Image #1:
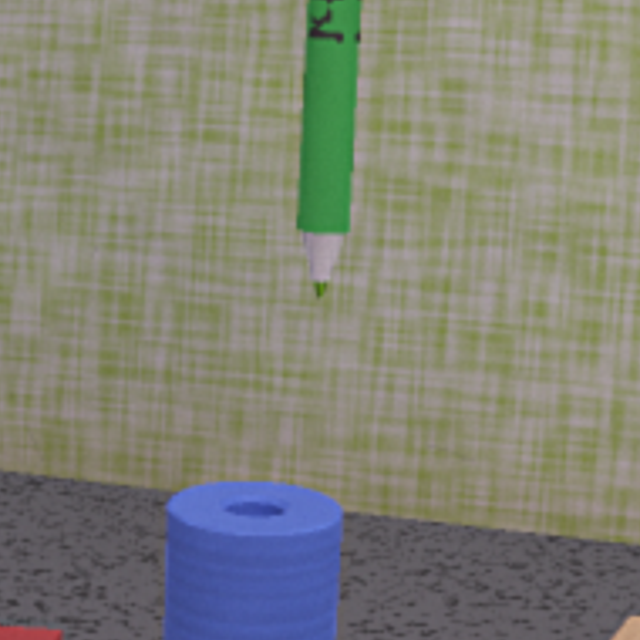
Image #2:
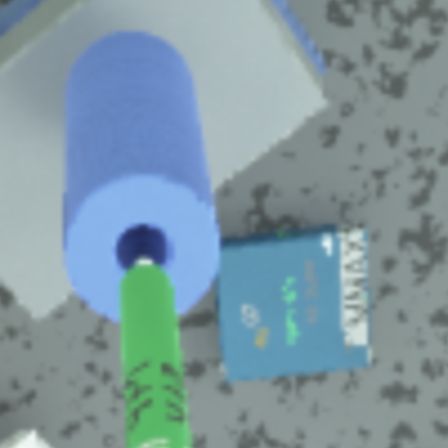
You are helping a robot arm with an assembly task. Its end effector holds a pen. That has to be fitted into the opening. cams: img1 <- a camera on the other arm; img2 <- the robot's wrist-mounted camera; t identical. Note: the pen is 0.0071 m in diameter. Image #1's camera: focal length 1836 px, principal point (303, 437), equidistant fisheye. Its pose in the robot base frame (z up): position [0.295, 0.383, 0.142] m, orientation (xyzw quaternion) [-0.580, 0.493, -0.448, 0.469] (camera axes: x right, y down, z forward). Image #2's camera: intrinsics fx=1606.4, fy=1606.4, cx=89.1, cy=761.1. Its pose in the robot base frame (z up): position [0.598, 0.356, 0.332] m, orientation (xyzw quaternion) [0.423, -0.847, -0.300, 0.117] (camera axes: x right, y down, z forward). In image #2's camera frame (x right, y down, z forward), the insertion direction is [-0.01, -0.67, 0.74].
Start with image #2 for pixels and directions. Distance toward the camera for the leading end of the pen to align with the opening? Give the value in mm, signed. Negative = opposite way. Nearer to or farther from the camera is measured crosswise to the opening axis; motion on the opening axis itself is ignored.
-11.6
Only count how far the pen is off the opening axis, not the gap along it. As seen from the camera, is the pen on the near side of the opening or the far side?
near
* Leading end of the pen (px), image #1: (319, 297)
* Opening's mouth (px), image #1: (255, 505)
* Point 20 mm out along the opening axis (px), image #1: (260, 359)
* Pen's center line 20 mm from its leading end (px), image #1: (327, 149)
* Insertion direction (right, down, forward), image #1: [-0.05, 0.96, 0.26]
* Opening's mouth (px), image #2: (141, 252)
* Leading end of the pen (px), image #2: (143, 258)
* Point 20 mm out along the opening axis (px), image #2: (146, 315)
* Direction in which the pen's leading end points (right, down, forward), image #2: [-0.01, -0.67, 0.74]
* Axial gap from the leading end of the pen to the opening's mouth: 26.9 mm
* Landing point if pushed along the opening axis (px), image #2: (136, 177)
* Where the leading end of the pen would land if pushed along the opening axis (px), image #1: (310, 488)
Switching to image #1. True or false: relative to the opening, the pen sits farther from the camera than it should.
True
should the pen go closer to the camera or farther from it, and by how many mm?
closer to the camera, 8.9 mm
